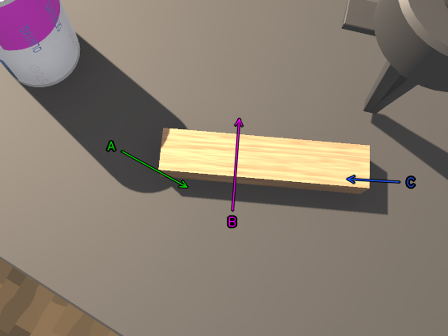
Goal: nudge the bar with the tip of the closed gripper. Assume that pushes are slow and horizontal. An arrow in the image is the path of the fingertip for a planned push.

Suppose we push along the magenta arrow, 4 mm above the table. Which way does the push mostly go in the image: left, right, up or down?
up

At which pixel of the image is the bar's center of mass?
(262, 161)

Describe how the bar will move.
It slides, and turns clockwise by about 40° (seen from above).
